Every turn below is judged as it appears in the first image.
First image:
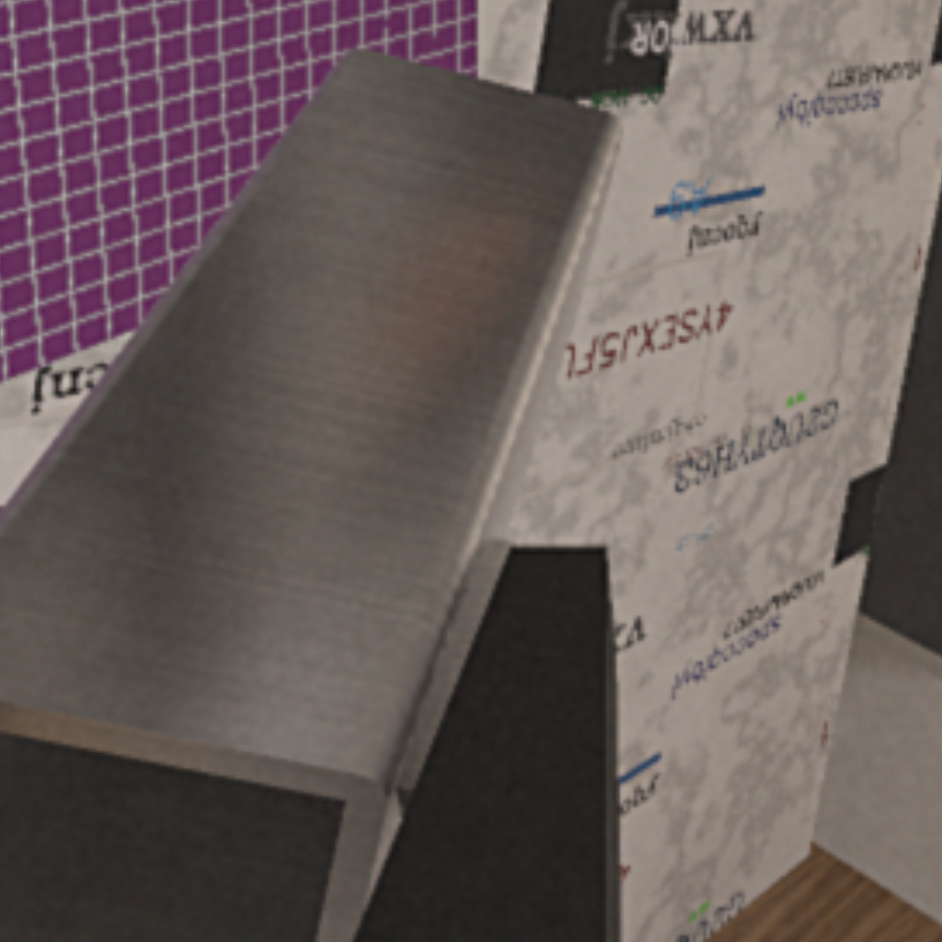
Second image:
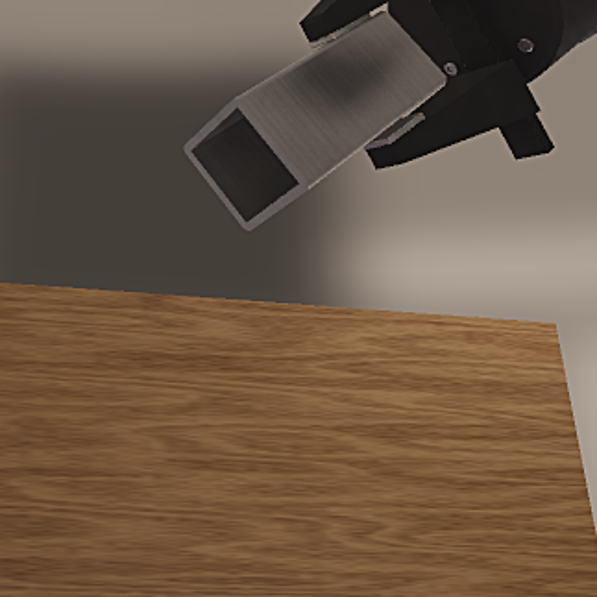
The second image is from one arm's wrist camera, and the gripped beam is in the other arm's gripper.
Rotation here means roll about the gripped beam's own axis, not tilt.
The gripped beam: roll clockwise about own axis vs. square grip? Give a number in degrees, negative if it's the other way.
+16
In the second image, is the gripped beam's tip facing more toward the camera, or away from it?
Toward
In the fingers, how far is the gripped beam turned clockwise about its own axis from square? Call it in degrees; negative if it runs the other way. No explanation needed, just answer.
+16
